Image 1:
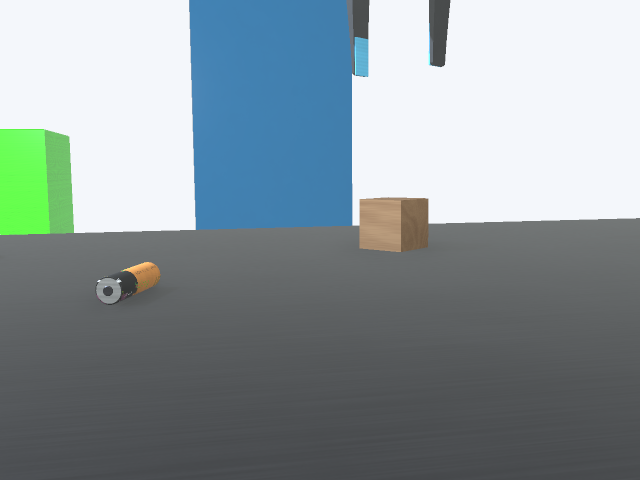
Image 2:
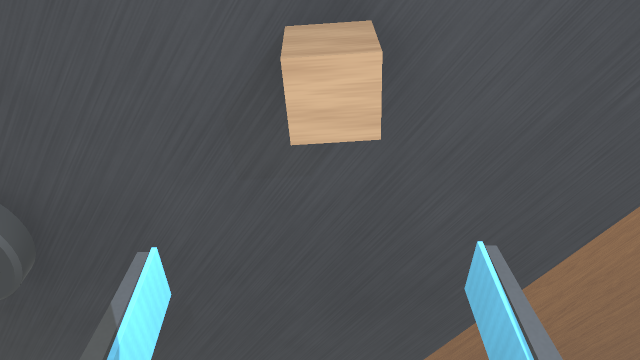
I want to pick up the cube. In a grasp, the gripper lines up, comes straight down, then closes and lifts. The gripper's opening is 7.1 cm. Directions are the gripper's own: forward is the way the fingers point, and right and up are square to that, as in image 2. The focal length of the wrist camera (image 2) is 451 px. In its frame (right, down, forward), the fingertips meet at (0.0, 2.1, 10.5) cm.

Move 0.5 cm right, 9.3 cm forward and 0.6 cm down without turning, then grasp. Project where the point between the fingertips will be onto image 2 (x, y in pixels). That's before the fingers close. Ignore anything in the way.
(328, 107)

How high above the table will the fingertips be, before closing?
4.8 cm

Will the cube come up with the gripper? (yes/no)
no

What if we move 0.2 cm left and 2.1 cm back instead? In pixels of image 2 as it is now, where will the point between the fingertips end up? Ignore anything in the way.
(307, 347)

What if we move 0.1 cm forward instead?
(317, 264)

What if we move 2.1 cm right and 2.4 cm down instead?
(397, 328)

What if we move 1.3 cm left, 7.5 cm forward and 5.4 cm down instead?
(287, 226)

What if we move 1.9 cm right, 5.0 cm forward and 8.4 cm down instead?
(362, 315)

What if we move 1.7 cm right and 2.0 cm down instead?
(384, 321)
